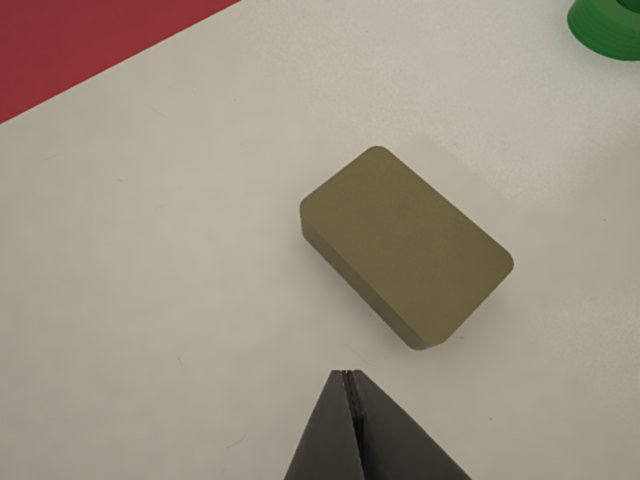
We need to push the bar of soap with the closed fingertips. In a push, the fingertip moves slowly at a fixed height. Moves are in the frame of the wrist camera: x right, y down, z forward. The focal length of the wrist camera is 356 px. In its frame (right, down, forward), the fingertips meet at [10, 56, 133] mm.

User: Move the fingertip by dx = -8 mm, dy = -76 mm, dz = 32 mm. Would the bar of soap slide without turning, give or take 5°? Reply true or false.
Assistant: false
